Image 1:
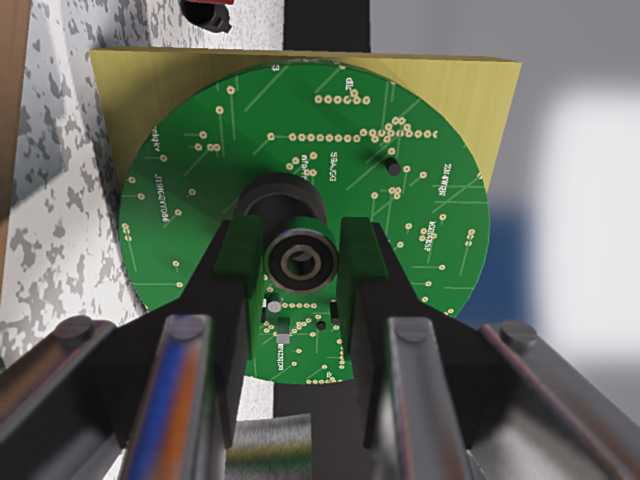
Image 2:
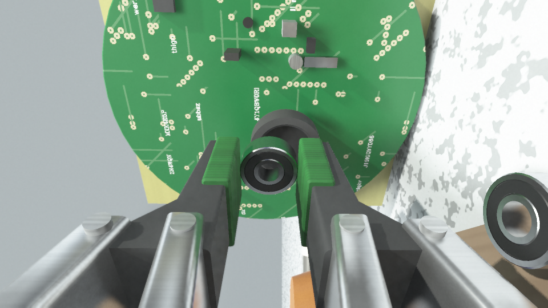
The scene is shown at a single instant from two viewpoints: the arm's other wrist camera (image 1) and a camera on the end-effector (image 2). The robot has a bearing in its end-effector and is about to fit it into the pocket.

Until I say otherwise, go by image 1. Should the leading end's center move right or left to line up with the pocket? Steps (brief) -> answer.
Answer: Leading end at (300, 249), pocket at (279, 227)
Gap along the axis ≈ 9.0 mm
Pushed straight in, it lands at (301, 232)
Its miss has a component of 21.8 px right
Scale that way ≈ 3.74 px/mm
Offset = 21.8 / 3.74 = 5.8 mm
=> Left

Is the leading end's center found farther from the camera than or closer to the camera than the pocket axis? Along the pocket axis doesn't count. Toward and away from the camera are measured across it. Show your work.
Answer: Image 1: leading end at (300, 249), pocket at (279, 227)
Image 2: leading end at (269, 160), pocket at (285, 150)
Let g be the gap along the axis, d the offset away from image 1's camera, and s the offset to the right in image 1
s ≈ 5.8 mm
In image 1 it looks 4.7 mm out along the axis: 0.47 g + 0.88 d - 0.05 s = 4.7
In image 2 it looks 2.8 mm out along the axis: 0.48 g - 0.86 d - 0.15 s = 2.8
Solving: g = 9.1 mm, d = 0.8 mm
=> Farther
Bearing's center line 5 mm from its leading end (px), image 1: (300, 259)
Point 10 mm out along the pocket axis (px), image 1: (277, 247)
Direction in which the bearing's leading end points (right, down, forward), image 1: [-0.02, -0.46, 0.89]
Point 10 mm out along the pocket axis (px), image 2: (286, 165)
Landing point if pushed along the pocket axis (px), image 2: (269, 147)

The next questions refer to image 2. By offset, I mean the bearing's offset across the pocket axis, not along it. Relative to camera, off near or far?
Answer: Near

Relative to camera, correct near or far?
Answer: Far
